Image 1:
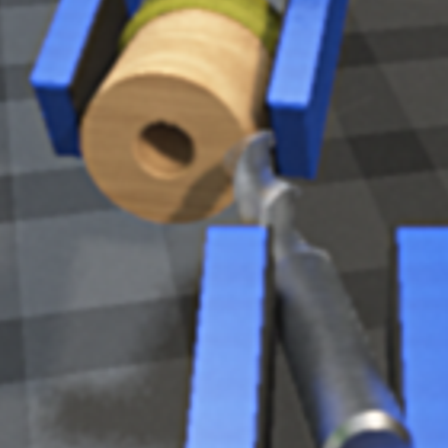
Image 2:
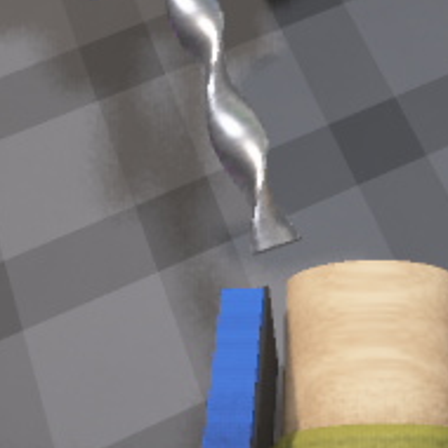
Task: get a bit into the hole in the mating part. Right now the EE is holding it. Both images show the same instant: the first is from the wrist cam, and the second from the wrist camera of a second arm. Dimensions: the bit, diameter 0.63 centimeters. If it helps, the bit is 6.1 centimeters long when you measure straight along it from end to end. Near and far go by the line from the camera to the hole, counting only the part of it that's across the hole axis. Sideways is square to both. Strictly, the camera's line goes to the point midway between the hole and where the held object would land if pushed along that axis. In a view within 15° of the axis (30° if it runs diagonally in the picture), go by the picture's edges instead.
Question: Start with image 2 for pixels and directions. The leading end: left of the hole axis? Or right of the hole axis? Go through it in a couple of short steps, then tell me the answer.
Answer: Leading end at (277, 246), hole at (371, 286)
Gap along the axis ≈ 3.8 mm
Pushed straight in, it lands at (276, 279)
Its miss has a component of 95.5 px left
Scale that way ≈ 9.07 px/mm
Offset = 95.5 / 9.07 = 10.5 mm
Answer: left
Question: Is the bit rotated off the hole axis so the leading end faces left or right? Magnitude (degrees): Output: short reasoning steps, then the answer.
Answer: Leading end at (277, 246)
30 mm back along its center line: (193, 8)
If it were straight, that would be at (282, 15)
The difference has a component of 85.4 px left
At about 8.24 px/mm, that's 85.4 / 8.24 = 10.4 mm
Its back end leans asin(10.4 / 30) = 20° that way, so its leading end points right
Answer: 20° right
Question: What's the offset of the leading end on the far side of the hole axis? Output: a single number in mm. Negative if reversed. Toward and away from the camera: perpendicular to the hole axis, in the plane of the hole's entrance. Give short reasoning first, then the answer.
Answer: Image 2: leading end at (277, 246), hole at (371, 286)
Image 1: leading end at (248, 149), hole at (164, 149)
Let g be the gap along the axis, d the offset away from image 2's camera, and s the offset to the right in image 2
s ≈ -10.5 mm
In image 2 it looks 4.5 mm out along the axis: 0.96 g - 0.27 d - 0.01 s = 4.5
In image 1 it looks -4.0 mm out along the axis: 0.57 g + 0.72 d + 0.39 s = -4.0
Solving: g = 3.8 mm, d = -2.9 mm
Answer: -2.9
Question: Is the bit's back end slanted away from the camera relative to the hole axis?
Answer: no
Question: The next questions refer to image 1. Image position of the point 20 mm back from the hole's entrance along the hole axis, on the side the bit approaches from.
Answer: (109, 255)
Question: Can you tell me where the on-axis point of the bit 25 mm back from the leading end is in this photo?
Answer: (284, 243)
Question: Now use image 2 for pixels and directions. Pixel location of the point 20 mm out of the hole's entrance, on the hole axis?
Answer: (368, 124)
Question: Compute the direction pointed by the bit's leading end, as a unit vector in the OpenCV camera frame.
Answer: [0.36, 0.89, -0.27]
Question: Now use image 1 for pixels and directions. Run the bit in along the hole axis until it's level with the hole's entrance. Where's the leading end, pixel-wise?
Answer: (255, 132)
